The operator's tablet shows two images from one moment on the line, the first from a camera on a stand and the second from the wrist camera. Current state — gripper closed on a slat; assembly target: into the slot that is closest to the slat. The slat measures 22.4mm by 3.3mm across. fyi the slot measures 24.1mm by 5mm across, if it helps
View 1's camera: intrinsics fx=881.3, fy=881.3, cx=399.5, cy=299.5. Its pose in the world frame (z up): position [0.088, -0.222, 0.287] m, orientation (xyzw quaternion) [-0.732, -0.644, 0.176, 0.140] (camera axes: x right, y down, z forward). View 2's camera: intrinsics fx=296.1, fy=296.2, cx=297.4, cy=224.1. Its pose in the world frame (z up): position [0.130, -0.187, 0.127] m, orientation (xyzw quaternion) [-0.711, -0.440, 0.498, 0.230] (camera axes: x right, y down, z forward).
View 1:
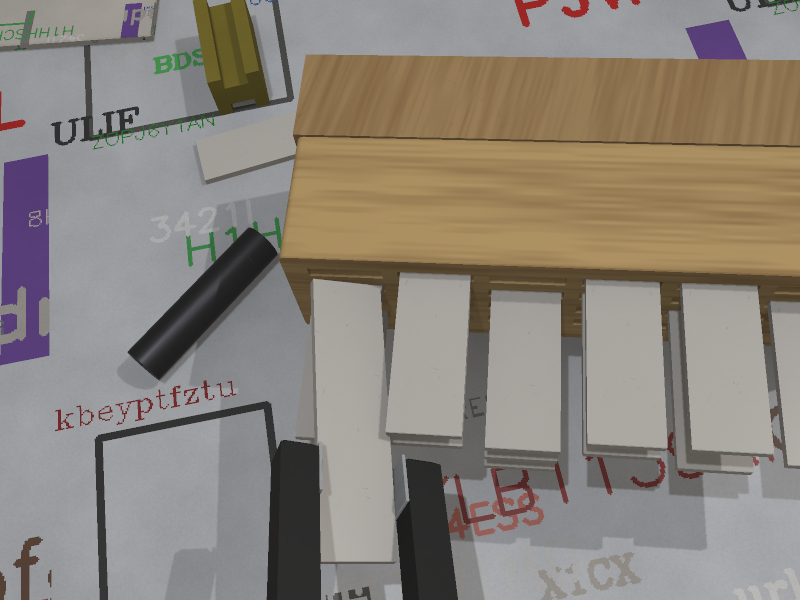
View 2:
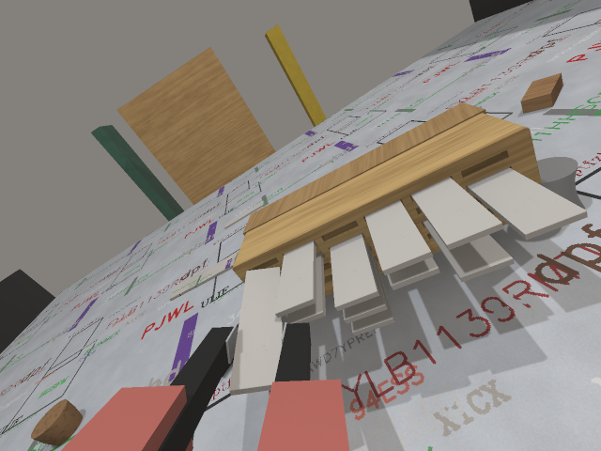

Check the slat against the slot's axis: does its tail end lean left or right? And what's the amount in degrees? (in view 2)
right, 6°
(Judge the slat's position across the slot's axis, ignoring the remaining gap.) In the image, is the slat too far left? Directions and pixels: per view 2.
No
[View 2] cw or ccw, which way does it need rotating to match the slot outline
ccw
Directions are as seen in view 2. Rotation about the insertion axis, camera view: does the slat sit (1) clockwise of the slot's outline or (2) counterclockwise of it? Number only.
1
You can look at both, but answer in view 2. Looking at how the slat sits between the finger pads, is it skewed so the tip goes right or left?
left
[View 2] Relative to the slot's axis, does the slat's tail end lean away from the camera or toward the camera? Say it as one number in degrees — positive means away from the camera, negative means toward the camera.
-6
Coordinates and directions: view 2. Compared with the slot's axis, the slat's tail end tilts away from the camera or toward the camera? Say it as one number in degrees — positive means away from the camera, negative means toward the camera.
-6
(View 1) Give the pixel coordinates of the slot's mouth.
(345, 273)
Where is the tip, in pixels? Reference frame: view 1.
(345, 284)
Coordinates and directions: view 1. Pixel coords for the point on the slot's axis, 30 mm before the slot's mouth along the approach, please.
(334, 360)
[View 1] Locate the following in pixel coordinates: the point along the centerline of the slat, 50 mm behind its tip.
(352, 434)
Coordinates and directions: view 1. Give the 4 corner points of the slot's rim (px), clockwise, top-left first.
(306, 268), (381, 271), (383, 278), (309, 275)
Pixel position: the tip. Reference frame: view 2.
(263, 270)
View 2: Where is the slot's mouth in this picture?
(263, 266)
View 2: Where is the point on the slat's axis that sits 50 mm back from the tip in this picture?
(260, 324)
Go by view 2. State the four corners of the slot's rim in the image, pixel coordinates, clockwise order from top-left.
(246, 271), (275, 257), (279, 262), (250, 276)
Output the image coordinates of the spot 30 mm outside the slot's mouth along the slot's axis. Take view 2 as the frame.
(255, 297)
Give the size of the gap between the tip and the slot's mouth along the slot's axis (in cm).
0.34 cm
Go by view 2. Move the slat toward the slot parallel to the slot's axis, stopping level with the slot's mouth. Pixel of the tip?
(264, 267)
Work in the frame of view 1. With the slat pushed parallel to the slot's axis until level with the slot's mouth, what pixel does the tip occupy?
(346, 274)
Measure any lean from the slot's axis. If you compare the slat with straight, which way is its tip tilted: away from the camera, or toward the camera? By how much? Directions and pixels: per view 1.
Away from the camera, 2 degrees
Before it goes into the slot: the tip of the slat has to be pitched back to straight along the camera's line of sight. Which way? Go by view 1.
Toward the lens
